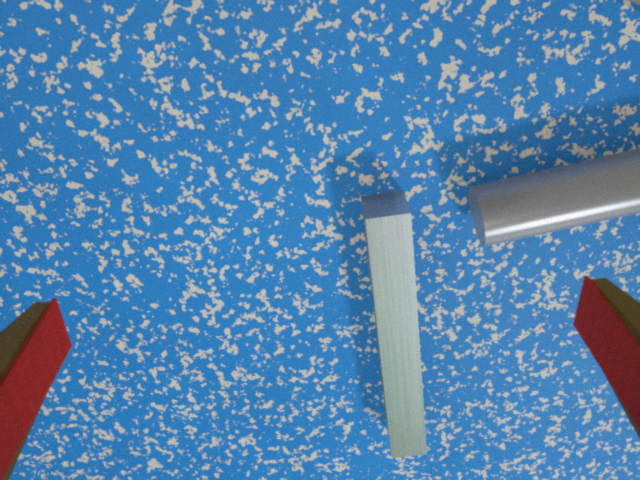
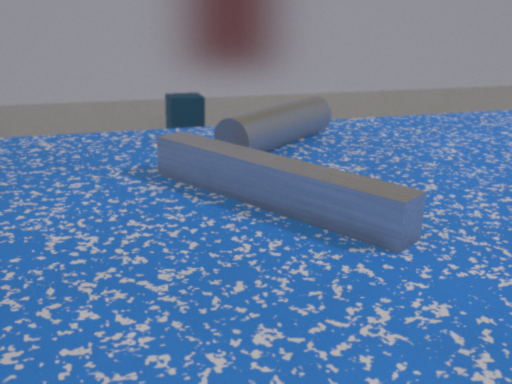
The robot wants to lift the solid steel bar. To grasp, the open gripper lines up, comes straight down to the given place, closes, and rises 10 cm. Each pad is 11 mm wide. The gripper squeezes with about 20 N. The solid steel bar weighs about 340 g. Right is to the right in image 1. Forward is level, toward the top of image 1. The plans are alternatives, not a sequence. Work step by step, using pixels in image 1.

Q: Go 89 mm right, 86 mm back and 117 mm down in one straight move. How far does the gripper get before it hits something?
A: Path of the gripper's tip: [321, 311] to [522, 301]
Height above the table: 126 mm to 8 mm
After 156 mm, a finger hits the solid steel bar at [403, 296].
Answer: About 156 mm

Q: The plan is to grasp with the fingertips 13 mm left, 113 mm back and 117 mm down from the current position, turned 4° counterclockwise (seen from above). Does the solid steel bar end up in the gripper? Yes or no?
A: Open fingertips: [185, 362] and [385, 343]
Their height above the table: 8 mm
Way in: a finger hits the solid steel bar at [390, 368].
Answer: No

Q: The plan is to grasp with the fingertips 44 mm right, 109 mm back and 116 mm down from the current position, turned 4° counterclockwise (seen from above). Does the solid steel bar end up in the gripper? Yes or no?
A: Open fingertips: [312, 355] and [514, 336]
Their height above the table: 10 mm
Way in: clear.
The fingers overlap it by 10 mm from their tips.
Width at the pads: 16 mm
Once gripped, the pads press on it head-on.
Weight: about 340 g
Center of mass: [397, 337], 5 mm horizontally from the middle of where it's gripped
The pads can hold that.
Answer: Yes
